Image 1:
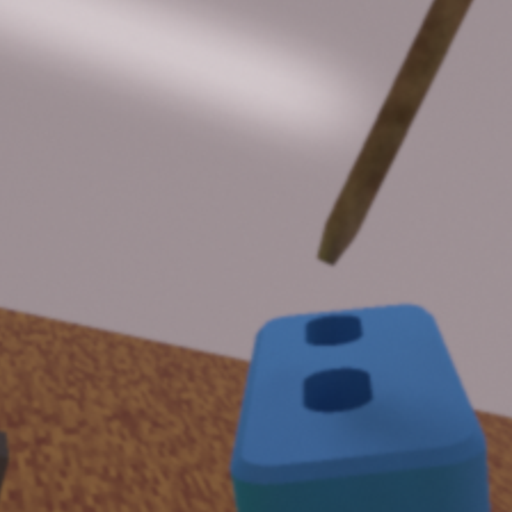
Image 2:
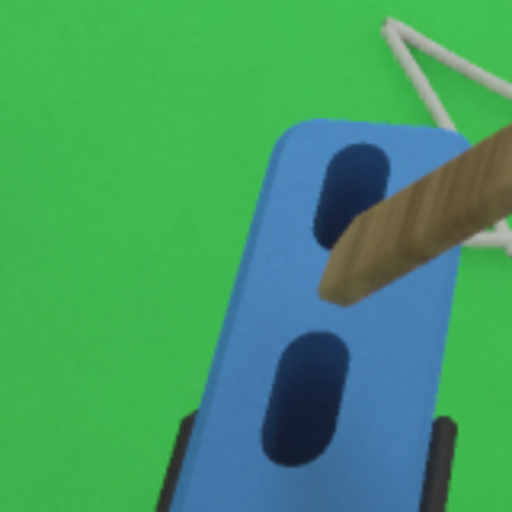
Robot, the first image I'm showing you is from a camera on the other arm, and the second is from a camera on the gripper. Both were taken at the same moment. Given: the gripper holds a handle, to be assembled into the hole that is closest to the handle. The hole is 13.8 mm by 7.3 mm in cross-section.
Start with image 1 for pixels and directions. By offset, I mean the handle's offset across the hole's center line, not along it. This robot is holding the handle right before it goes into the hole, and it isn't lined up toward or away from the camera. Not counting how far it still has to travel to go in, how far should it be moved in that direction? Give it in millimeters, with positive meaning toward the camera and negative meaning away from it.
+7 mm
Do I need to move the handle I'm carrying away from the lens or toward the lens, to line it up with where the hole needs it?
I need to move it toward the lens.
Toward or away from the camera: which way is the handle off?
Away from the camera
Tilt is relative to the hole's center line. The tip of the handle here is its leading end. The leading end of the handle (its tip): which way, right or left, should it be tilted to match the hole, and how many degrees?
Right, 31.5°
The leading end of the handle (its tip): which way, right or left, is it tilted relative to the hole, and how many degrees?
Left, 31.5°
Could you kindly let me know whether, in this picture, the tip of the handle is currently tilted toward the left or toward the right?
The tip is tilted toward the left.
